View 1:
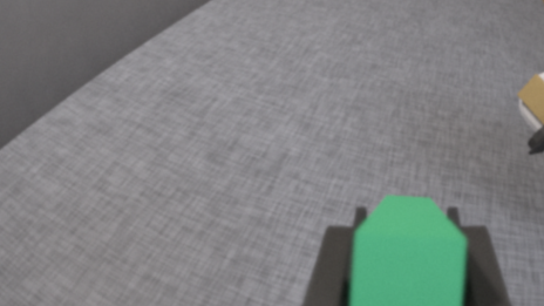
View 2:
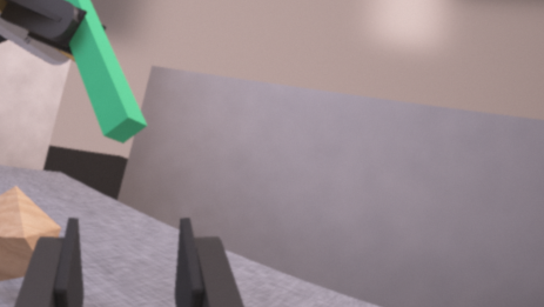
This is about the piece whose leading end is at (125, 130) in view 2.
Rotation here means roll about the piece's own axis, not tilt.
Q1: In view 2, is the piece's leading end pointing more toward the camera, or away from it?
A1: toward
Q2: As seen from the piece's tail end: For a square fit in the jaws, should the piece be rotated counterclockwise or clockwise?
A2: counterclockwise
